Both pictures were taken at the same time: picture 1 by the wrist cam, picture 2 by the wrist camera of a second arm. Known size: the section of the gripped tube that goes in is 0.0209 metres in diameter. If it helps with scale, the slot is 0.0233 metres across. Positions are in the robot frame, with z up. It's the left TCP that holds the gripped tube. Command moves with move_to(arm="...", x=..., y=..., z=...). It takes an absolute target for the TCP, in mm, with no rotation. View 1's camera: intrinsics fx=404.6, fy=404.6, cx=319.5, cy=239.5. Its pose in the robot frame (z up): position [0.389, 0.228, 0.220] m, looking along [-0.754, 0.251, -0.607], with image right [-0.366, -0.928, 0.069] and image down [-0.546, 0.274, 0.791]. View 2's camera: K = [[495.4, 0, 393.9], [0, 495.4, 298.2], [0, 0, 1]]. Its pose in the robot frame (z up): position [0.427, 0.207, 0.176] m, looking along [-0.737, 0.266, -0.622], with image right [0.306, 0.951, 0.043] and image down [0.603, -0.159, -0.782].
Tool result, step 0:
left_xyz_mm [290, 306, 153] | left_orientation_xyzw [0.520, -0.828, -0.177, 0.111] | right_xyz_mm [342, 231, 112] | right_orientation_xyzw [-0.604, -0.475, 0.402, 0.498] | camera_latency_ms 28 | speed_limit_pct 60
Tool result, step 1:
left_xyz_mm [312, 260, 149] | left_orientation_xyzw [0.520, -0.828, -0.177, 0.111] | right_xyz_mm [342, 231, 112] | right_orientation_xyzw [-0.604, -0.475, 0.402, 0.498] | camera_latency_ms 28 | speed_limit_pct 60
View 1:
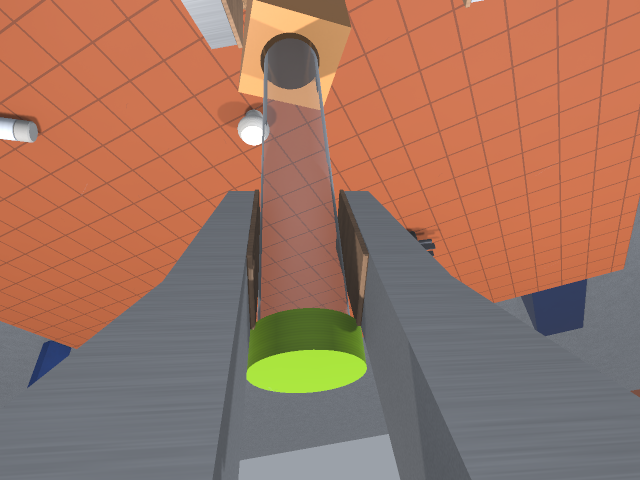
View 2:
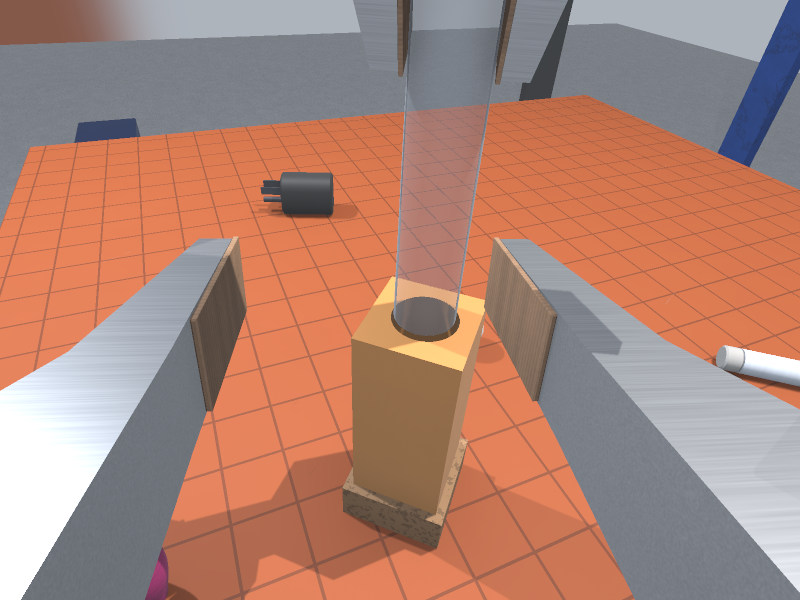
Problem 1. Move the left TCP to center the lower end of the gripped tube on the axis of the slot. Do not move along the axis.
move_to(arm="left", x=313, y=260, z=149)
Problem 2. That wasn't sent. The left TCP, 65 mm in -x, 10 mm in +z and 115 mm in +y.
move_to(arm="left", x=247, y=375, z=159)
